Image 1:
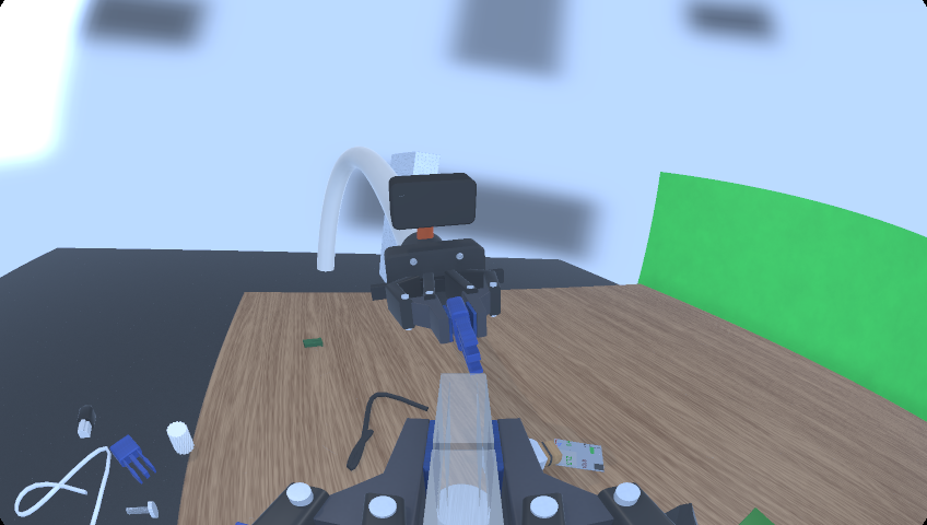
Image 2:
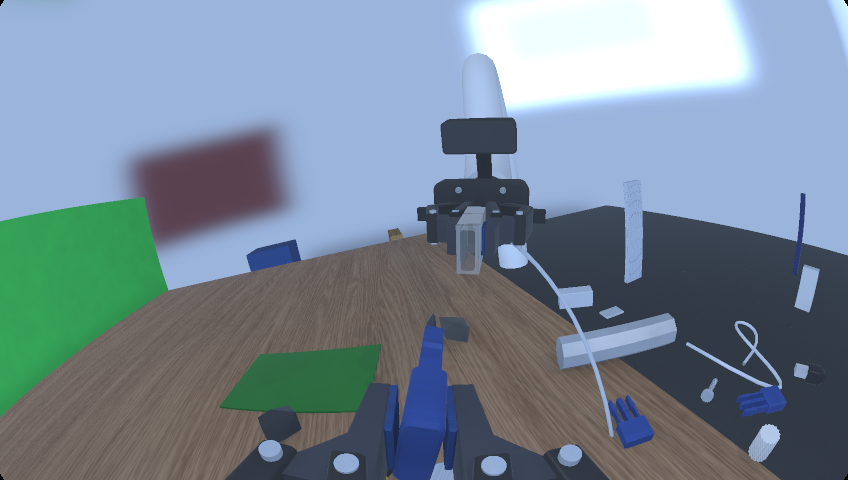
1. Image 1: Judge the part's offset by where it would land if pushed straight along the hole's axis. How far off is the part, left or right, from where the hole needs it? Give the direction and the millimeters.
4.3 mm right

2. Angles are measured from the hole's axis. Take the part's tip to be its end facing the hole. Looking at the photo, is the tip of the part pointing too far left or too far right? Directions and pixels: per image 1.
It's pointing too far right.

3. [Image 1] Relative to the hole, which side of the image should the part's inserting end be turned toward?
Left

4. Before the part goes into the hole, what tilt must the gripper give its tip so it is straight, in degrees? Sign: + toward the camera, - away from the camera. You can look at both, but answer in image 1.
+5.4°

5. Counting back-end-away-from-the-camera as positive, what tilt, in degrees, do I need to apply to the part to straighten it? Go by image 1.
5.4 degrees

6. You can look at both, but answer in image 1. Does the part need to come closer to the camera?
Yes.
